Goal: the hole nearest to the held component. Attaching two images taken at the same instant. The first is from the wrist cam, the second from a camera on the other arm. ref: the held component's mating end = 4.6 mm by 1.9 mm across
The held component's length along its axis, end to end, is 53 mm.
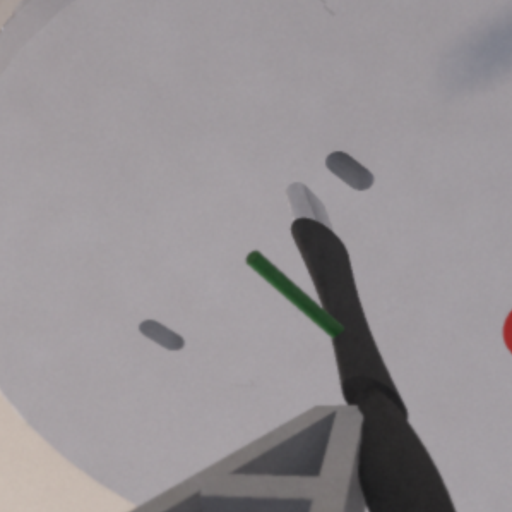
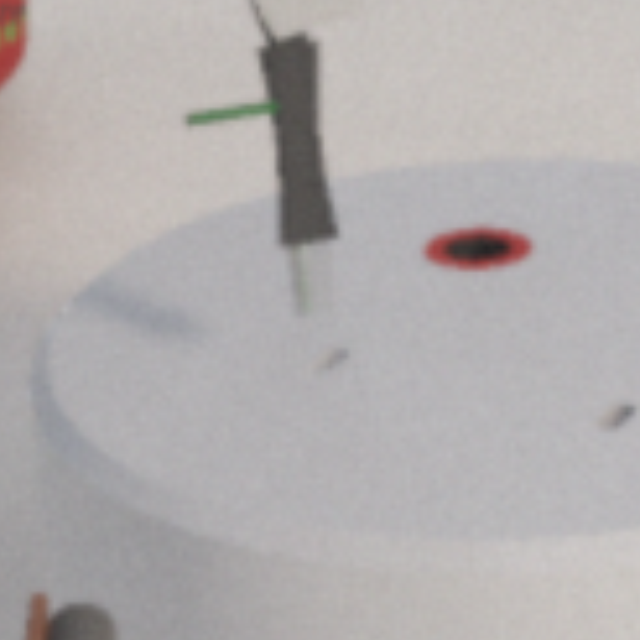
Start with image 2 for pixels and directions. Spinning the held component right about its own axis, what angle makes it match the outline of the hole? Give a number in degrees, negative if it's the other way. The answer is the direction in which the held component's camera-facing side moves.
+13
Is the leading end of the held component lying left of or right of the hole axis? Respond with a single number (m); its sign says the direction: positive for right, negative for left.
-0.001
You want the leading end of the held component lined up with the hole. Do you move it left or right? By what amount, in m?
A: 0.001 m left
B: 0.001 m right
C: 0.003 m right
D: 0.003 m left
B
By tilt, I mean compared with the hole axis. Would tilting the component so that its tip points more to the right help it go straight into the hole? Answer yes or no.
no
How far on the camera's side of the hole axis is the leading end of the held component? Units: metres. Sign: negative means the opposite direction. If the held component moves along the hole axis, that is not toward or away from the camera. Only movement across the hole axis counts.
+0.004
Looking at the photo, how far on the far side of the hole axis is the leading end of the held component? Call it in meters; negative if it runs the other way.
-0.004
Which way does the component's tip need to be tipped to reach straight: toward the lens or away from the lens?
Away from the lens, by 16°.
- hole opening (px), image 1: (349, 171)
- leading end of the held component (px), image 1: (304, 199)
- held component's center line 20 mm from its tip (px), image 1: (362, 363)
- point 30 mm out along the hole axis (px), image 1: (330, 423)
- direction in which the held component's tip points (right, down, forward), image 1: [-0.29, -0.58, 0.76]
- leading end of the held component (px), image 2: (316, 312)
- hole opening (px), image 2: (328, 359)
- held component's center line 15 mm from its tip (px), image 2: (298, 144)
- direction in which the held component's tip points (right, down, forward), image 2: [0.10, 0.99, 0.13]
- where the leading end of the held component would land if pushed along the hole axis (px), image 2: (320, 377)
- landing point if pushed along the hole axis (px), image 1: (310, 157)
